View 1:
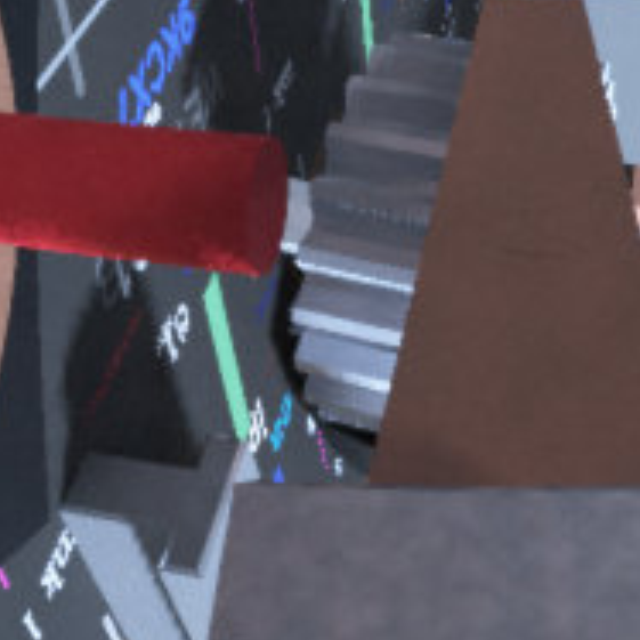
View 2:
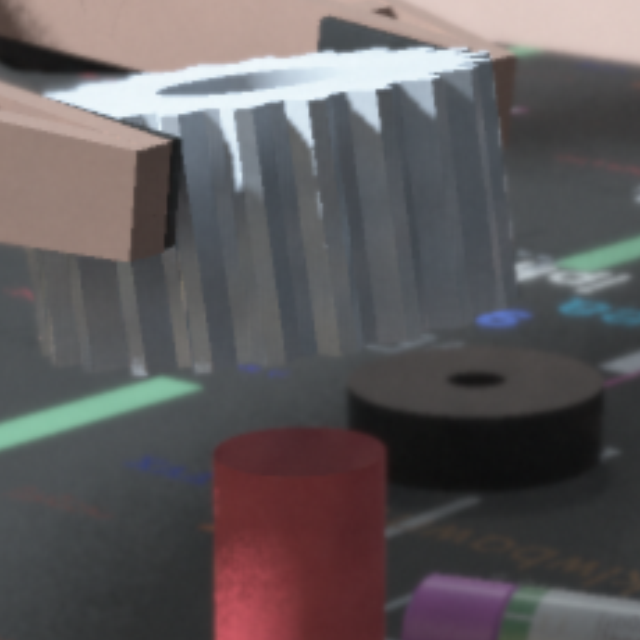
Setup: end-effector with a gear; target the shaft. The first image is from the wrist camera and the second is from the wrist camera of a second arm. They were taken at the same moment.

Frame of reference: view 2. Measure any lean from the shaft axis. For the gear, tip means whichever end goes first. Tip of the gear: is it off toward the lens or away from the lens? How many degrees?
Toward the lens, 4°
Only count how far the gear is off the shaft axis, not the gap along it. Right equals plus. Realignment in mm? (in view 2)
1.1 mm
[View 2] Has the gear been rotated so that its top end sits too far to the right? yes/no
no
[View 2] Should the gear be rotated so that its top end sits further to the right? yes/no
yes
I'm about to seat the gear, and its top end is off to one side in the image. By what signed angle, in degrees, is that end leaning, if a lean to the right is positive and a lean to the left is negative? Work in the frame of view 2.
-7°
